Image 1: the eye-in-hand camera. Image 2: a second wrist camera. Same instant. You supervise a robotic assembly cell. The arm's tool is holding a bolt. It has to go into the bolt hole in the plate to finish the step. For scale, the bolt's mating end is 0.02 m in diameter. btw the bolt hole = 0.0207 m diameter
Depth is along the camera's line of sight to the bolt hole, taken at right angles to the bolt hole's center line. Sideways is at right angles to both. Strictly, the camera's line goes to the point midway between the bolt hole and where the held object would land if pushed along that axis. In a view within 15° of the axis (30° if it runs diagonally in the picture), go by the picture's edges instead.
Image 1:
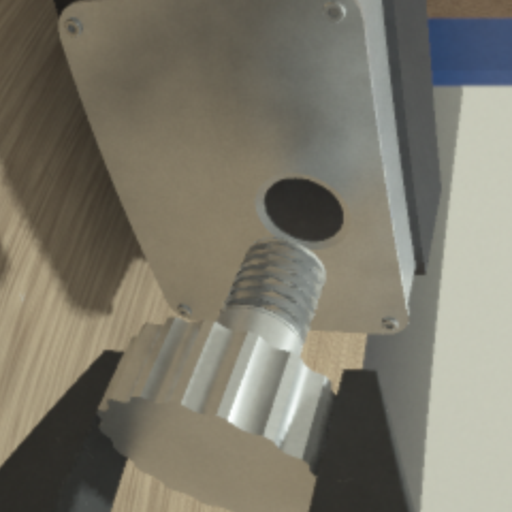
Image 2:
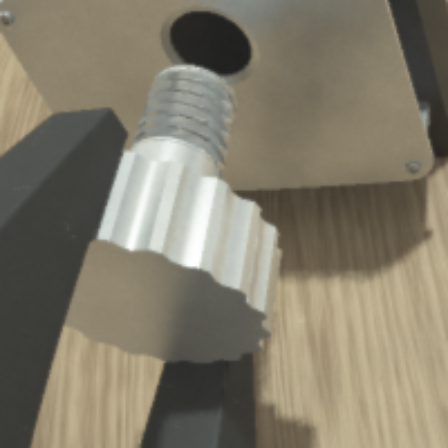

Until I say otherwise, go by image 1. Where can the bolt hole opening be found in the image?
(302, 213)
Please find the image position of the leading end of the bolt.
(286, 265)
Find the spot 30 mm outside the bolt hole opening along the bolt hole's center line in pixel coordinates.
(267, 304)
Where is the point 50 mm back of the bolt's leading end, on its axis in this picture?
(215, 458)
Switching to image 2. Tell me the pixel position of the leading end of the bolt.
(195, 95)
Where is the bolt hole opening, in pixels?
(209, 47)
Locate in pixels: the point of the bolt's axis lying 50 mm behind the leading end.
(141, 299)
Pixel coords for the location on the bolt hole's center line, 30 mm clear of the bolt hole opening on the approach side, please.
(171, 143)
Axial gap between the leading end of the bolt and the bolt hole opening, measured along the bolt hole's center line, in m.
0.016 m
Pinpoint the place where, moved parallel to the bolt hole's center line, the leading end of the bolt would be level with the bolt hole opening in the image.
(215, 46)
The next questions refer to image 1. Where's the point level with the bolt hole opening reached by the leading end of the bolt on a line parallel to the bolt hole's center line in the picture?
(304, 218)
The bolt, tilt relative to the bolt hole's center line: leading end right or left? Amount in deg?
right, 1°
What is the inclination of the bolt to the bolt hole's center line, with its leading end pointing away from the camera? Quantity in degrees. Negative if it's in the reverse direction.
-4
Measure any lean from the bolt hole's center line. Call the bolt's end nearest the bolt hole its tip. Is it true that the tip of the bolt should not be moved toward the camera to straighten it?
Yes
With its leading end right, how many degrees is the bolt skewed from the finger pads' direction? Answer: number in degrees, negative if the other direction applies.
3
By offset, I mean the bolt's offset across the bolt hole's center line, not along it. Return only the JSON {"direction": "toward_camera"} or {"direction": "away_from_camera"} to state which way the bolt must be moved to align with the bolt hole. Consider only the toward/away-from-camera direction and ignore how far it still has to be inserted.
{"direction": "toward_camera"}
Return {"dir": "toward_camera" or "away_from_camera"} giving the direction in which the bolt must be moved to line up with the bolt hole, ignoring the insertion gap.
{"dir": "toward_camera"}
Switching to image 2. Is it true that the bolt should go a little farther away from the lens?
Yes
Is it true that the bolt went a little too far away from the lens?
No
